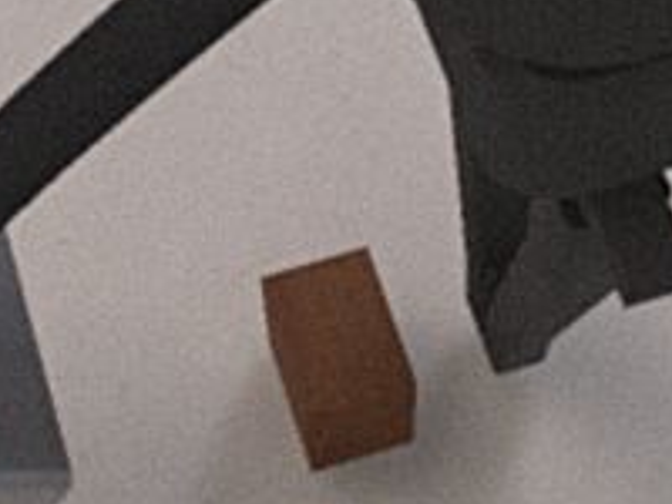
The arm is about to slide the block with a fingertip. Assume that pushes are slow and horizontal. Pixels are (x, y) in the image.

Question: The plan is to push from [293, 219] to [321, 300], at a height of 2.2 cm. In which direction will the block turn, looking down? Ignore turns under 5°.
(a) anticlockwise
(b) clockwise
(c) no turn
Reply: c
